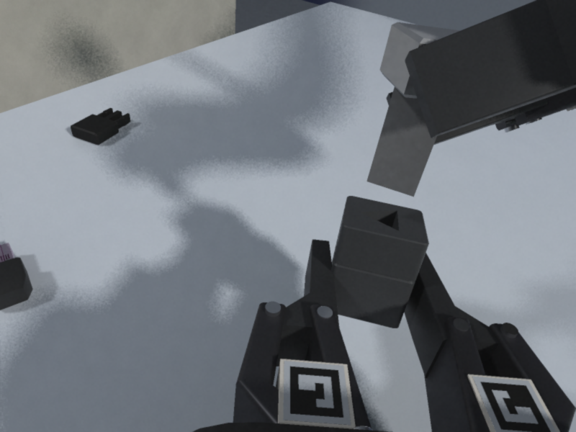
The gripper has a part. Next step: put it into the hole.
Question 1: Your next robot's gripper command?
Tilt the part's tail end 2° to the left and 7° away from the viewer, pivoting on its leading end. Roll it 19° clockwise, as seen from its tail end. Move the part 0.07 cm to the right and 0.38 cm away from the viewer. Then slide it straight in.
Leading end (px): (392,183)
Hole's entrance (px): (384,217)
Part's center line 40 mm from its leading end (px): (437,50)
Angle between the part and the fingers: 63°
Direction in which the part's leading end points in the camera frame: [-0.14, 0.80, 0.58]
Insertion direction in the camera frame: [-0.14, 0.87, 0.47]
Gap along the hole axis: 1.40 cm
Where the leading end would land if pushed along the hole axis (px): (381,221)
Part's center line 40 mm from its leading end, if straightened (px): (431,46)
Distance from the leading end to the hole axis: 0.39 cm
